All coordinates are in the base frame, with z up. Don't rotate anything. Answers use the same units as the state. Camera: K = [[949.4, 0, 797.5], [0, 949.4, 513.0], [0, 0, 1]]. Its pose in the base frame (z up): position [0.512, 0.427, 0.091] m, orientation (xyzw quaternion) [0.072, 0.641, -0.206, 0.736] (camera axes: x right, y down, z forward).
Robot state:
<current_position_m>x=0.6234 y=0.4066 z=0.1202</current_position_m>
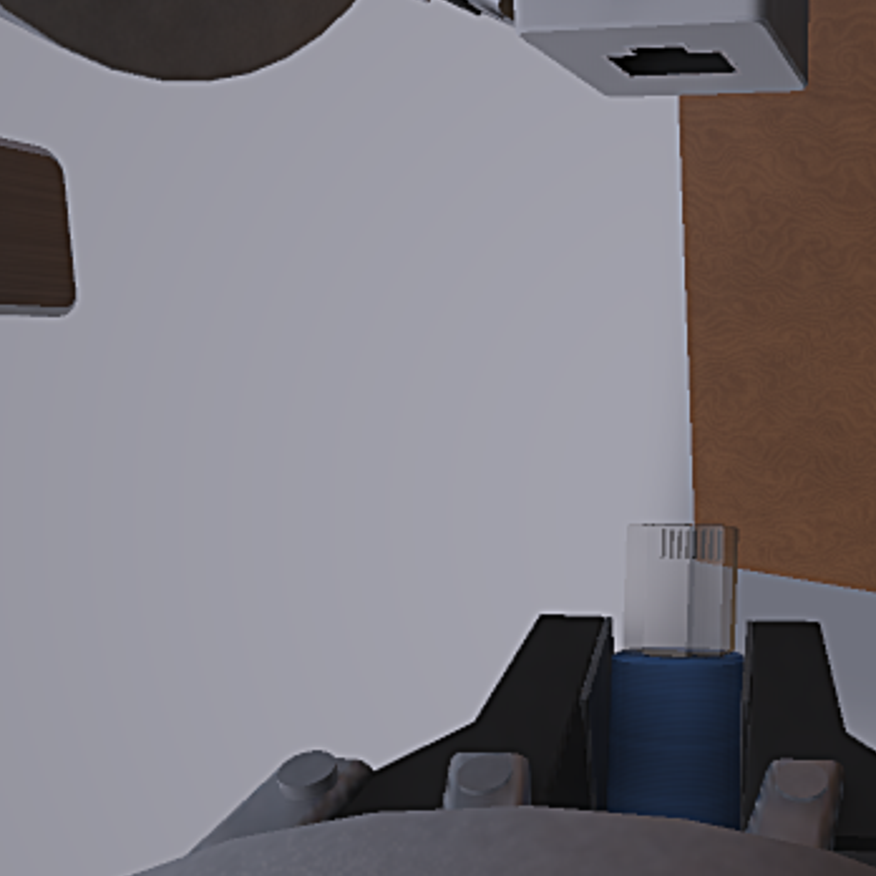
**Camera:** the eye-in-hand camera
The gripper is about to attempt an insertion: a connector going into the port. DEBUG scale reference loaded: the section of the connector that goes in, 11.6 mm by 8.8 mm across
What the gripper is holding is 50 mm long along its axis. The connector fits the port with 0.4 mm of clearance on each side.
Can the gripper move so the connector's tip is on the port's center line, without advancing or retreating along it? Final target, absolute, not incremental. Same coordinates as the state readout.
x=0.6215 y=0.4079 z=0.1204
